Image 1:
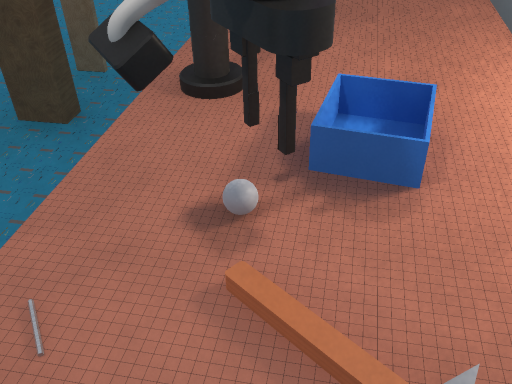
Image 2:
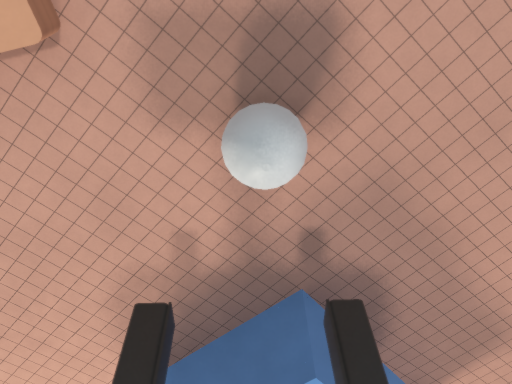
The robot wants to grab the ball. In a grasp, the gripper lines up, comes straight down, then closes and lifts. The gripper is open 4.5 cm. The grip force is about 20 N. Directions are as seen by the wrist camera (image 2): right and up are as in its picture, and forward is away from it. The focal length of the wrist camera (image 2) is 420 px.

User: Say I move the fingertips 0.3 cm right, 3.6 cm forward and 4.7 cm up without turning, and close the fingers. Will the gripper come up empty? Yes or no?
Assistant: No

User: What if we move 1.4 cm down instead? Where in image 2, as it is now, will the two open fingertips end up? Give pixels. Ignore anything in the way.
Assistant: [173, 359] and [324, 356]

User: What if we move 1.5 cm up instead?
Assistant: [173, 262] and [324, 259]

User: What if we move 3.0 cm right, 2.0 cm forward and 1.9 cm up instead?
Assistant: [271, 240] and [401, 238]

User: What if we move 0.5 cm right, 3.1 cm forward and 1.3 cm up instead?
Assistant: [202, 255] and [323, 253]

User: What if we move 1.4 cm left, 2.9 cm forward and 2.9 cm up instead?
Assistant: [150, 210] and [272, 208]

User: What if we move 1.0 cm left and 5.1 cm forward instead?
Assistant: [172, 278] and [279, 276]

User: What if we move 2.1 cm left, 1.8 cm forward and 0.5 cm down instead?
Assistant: [120, 313] and [253, 311]
